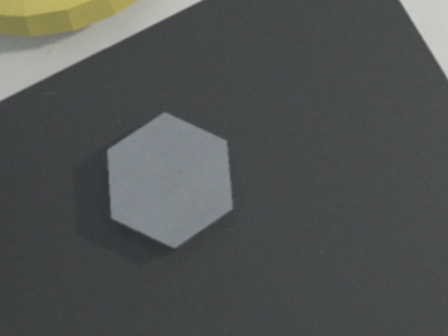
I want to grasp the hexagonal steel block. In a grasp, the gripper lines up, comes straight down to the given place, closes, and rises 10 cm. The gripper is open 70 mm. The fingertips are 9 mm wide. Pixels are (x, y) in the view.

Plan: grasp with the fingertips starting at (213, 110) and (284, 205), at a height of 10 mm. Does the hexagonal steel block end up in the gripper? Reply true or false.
false
